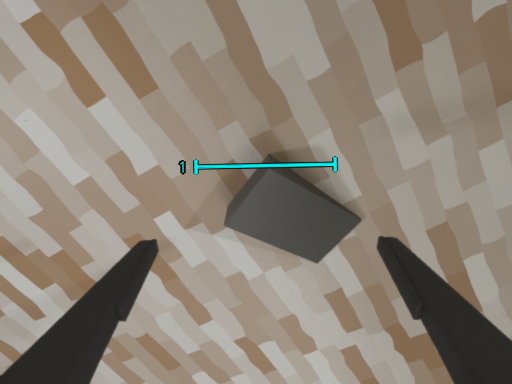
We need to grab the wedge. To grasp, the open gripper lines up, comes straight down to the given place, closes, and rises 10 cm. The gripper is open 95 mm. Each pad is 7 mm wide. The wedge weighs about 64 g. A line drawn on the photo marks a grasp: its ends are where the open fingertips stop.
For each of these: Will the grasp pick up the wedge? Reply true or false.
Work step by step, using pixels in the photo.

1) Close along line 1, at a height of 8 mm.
Open fingertips: (195, 166) and (335, 164)
Way in: clear.
The fingers overlap it by 19 mm from their tips.
They meet a corner or a slope.
That's too steep for friction to hold.
Answer: false
